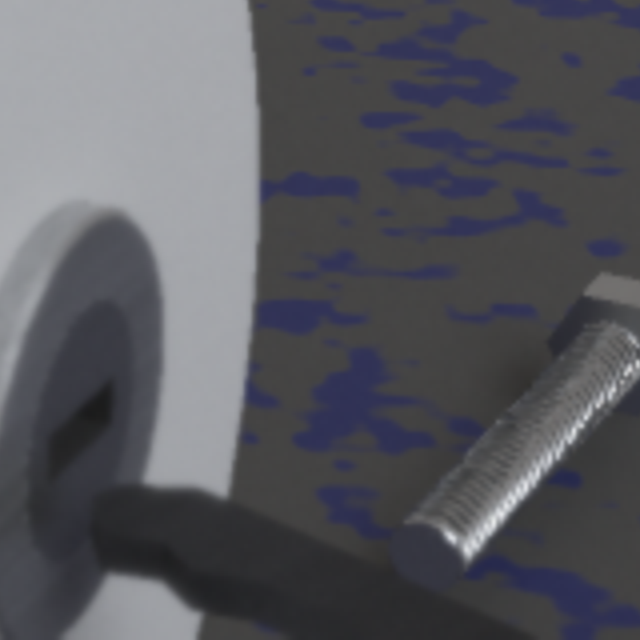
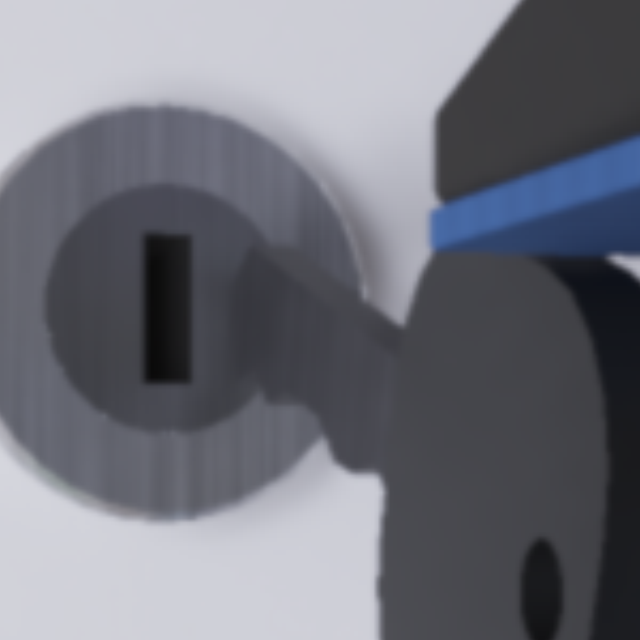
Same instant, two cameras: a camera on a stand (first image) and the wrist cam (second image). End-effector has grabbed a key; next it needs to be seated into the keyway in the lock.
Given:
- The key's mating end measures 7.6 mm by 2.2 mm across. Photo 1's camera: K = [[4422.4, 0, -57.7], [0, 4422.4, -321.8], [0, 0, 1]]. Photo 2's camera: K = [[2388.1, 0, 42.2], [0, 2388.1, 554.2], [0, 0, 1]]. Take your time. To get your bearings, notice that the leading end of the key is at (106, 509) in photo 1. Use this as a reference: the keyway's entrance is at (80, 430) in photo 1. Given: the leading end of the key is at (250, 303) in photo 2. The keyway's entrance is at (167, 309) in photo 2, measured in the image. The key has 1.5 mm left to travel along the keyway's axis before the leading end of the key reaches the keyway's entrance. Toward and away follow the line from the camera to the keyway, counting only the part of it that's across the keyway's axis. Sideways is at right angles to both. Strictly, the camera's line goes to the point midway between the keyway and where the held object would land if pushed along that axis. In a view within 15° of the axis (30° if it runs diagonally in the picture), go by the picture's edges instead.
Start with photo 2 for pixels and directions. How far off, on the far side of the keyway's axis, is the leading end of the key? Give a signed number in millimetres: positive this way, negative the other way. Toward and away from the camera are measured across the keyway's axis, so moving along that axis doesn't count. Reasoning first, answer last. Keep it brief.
Photo 2: leading end at (250, 303), keyway at (167, 309)
Photo 1: leading end at (106, 509), keyway at (80, 430)
Let g be the gap along the axis, d the offset away from photo 2's camera, and s the offset downward in photo 2
s ≈ 1.6 mm
In photo 2 it looks 4.1 mm out along the axis: 0.26 g + 0.97 d - 0.02 s = 4.1
In photo 1 it looks 2.2 mm out along the axis: 0.93 g + 0.28 d - 0.21 s = 2.2
Solving: g = 1.6 mm, d = 3.8 mm
Answer: 3.8
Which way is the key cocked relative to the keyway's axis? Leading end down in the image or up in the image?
up
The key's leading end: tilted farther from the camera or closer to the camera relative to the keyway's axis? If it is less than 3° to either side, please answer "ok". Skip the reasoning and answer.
farther
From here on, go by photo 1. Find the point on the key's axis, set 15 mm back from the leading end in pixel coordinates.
(329, 612)
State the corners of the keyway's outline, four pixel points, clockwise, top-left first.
(48, 436), (113, 375), (111, 424), (46, 486)
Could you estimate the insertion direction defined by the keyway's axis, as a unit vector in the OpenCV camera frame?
[-0.90, -0.14, 0.41]
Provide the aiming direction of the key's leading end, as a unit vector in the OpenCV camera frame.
[-0.70, -0.21, 0.68]
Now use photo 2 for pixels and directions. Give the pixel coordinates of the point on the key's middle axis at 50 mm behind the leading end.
(620, 625)
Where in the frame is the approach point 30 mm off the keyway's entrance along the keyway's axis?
(335, 225)
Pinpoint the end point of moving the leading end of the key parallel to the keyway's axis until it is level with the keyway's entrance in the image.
(242, 306)
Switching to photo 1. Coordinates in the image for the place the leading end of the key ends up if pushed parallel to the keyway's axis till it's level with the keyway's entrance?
(79, 503)
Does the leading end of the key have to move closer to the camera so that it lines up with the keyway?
yes
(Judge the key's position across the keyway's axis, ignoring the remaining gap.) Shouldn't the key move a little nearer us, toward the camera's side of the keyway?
Yes
